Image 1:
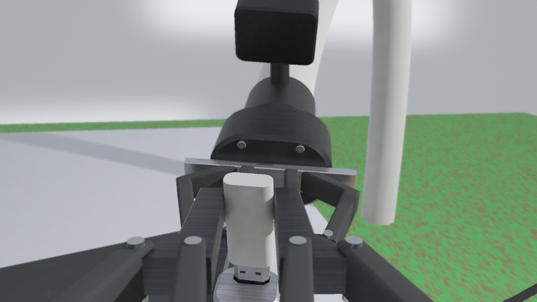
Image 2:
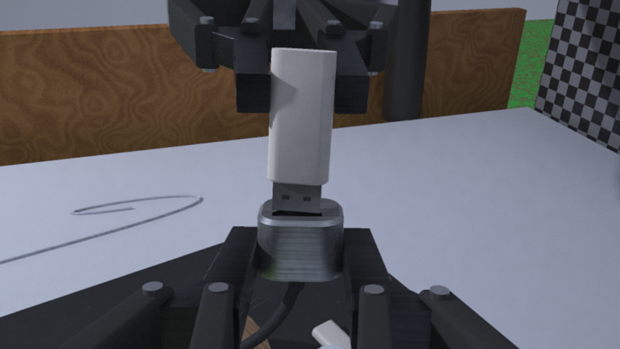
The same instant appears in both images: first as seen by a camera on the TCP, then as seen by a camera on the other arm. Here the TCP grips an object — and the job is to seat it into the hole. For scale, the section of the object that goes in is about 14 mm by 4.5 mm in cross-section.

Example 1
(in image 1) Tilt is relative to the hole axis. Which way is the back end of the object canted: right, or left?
It's canted left.
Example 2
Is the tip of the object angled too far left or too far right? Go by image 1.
Too far right
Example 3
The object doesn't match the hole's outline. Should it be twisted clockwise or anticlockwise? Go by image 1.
anticlockwise
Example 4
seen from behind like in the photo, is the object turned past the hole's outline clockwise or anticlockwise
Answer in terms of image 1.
clockwise
